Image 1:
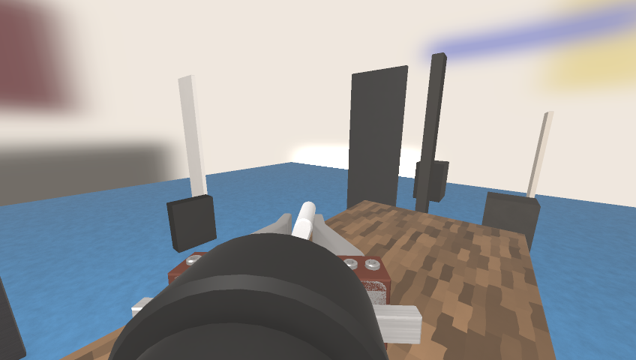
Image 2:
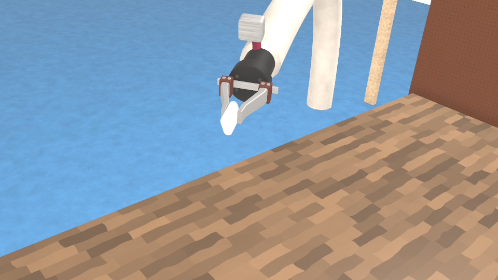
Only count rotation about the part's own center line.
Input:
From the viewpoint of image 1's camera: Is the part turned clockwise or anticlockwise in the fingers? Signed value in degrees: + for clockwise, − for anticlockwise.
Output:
18

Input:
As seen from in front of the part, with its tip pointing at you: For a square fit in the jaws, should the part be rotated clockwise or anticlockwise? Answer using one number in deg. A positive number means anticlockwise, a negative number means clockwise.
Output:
-18

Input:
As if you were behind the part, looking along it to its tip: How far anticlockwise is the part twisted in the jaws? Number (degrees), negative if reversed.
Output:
-18

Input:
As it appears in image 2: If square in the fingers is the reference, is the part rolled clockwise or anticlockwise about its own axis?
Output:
Anticlockwise
